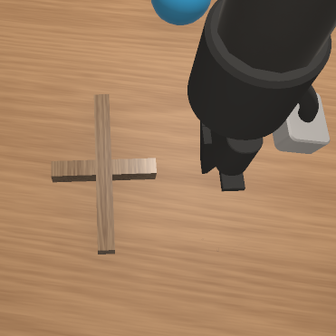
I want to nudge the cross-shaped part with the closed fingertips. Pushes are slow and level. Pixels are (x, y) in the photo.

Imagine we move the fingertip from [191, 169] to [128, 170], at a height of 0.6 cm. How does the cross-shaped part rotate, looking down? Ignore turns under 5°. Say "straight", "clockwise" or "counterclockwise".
straight
